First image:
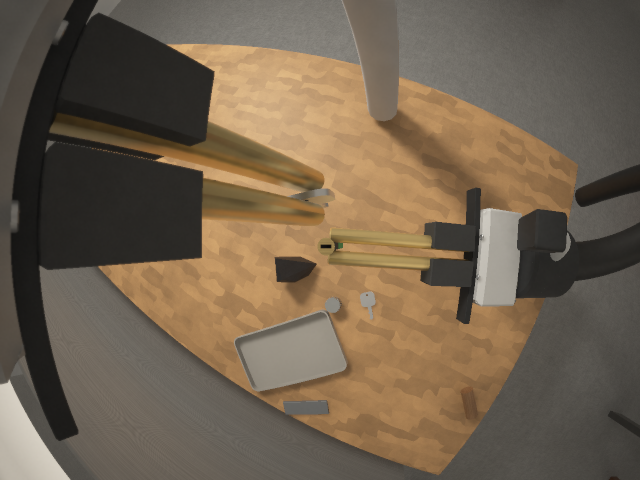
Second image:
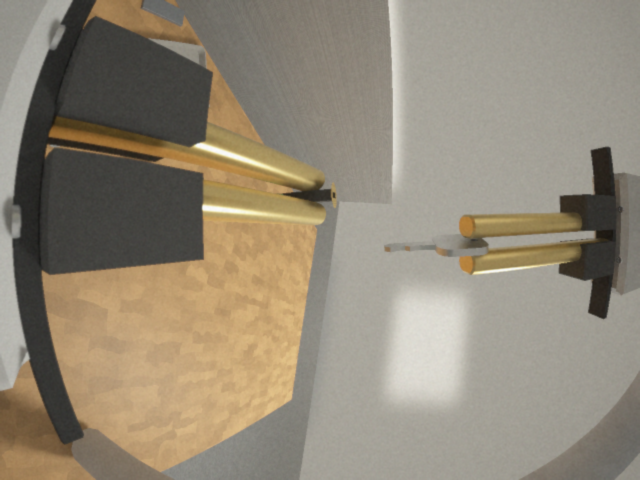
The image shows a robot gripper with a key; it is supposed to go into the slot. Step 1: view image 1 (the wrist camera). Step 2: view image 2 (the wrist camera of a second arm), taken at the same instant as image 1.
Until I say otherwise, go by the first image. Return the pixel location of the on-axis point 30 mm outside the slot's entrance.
(316, 248)

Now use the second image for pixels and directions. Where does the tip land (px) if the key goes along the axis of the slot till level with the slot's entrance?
(335, 249)

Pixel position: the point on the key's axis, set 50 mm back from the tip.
(480, 243)

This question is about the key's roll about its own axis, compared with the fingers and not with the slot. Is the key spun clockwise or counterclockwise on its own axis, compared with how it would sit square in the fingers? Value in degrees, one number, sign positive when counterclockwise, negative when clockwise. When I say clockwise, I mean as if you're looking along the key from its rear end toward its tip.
+10

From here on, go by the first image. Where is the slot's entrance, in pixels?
(326, 246)

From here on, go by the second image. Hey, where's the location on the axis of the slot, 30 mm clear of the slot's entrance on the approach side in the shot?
(392, 191)

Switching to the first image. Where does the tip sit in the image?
(324, 206)

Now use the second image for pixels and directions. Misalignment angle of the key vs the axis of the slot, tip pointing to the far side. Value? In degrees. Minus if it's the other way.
-1

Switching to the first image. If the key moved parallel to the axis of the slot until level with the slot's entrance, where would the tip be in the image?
(331, 209)

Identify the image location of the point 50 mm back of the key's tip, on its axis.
(302, 196)

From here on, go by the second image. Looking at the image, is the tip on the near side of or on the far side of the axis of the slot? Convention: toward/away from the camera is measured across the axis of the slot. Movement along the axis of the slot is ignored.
Near side

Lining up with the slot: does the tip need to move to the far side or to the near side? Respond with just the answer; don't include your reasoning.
Far side

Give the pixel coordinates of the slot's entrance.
(334, 195)

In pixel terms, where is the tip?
(384, 248)

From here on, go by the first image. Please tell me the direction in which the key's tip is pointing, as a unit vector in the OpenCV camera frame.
[0.21, -0.04, 0.98]

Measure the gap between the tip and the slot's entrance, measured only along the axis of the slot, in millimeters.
24.5 mm

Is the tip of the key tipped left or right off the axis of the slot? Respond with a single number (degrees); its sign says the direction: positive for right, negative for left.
+1
